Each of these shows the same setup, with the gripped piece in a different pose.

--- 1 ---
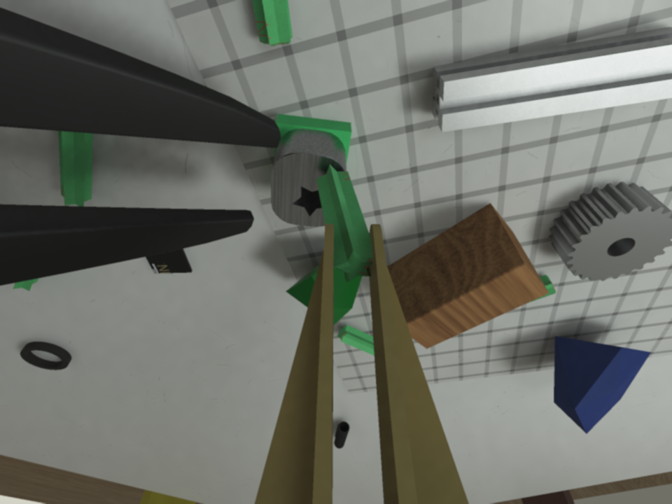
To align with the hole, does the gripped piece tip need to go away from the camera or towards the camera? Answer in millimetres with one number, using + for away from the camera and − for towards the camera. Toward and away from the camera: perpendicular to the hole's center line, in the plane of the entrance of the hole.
13
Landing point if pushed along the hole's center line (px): (332, 175)

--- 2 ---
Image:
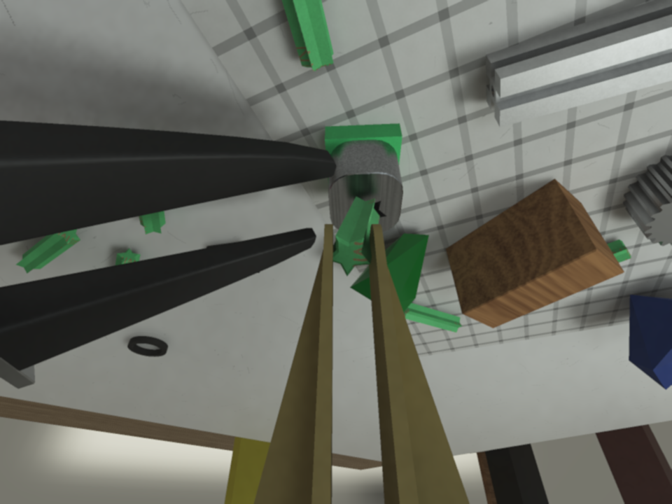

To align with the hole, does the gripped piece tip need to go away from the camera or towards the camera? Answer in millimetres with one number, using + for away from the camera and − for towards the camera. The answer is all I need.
6
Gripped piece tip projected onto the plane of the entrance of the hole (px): (364, 202)

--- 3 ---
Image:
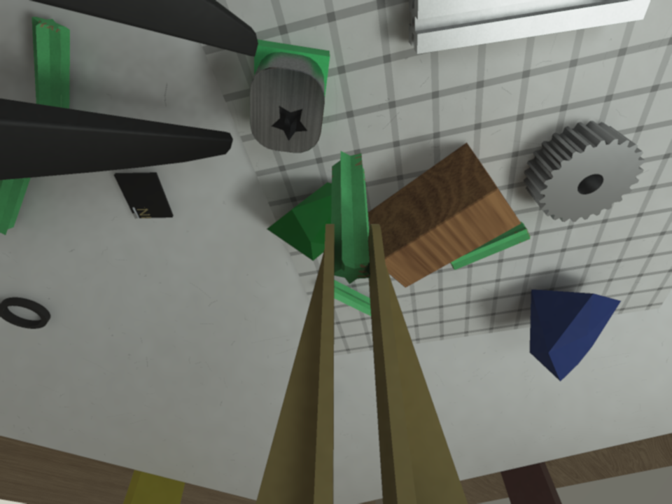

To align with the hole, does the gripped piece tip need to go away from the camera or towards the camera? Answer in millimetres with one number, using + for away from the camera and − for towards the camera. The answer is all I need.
-3
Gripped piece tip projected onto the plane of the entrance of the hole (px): (345, 131)

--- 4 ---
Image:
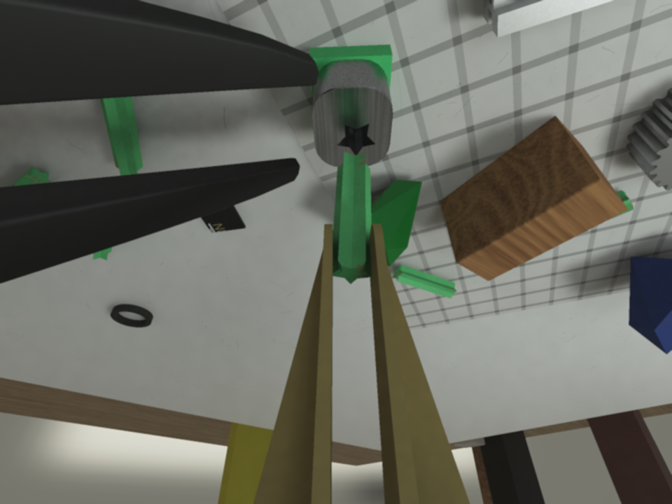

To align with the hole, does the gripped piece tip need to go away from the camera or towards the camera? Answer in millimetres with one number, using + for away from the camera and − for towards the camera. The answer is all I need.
-2
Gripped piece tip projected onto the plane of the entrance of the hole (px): (353, 143)

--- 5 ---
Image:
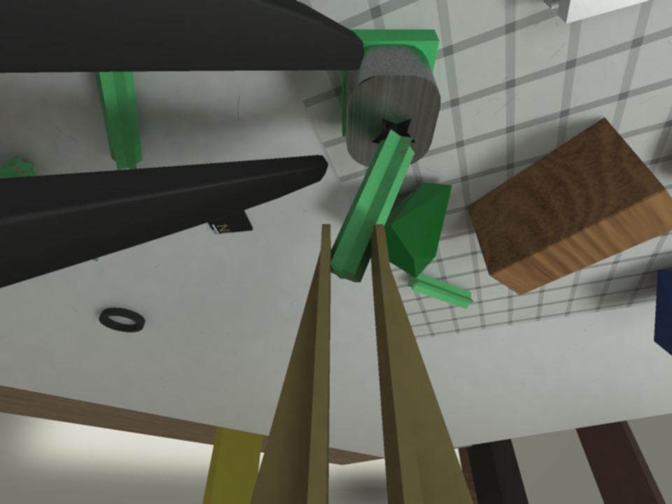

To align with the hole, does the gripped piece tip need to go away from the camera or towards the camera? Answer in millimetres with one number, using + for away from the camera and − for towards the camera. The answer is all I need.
-1
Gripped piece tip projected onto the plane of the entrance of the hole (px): (398, 137)

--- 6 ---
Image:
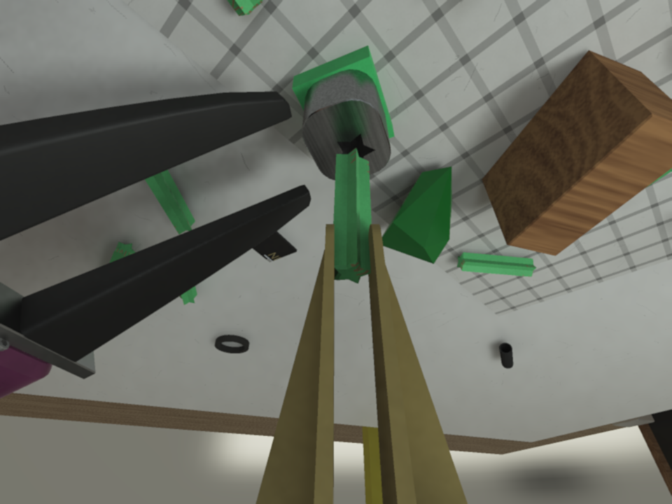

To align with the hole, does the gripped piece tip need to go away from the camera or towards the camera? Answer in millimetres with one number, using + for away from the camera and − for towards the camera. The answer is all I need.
1
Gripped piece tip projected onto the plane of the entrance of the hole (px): (350, 149)

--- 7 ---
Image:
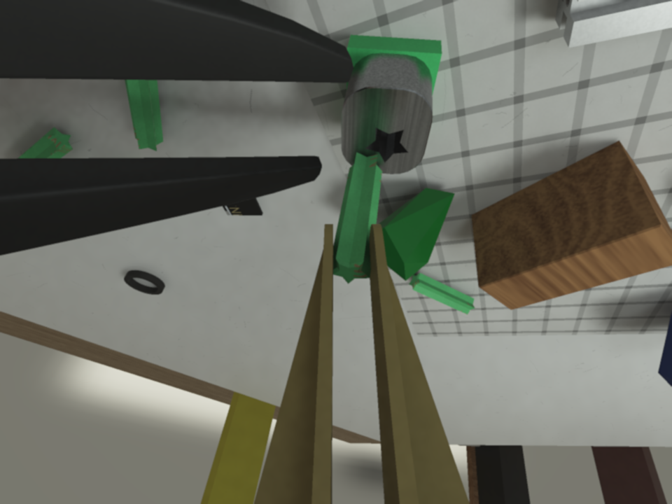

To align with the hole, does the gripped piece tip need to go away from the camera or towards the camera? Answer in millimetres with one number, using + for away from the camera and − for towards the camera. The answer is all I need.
-10
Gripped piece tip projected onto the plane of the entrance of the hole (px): (366, 163)

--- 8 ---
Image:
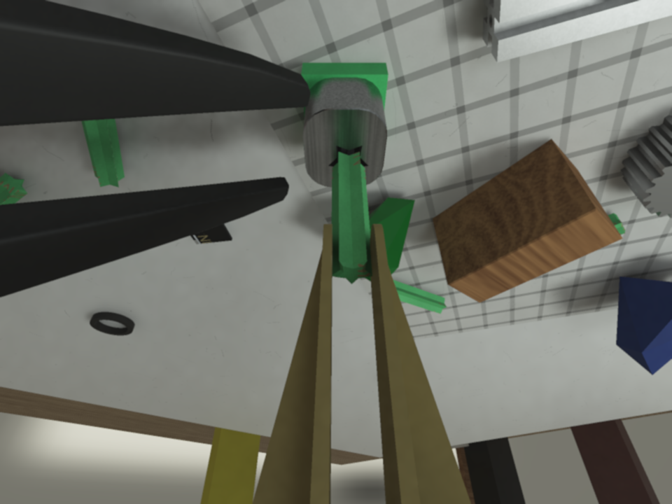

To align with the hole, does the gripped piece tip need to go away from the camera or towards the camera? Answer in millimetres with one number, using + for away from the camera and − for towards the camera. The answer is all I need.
0
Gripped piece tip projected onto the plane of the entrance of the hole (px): (348, 160)
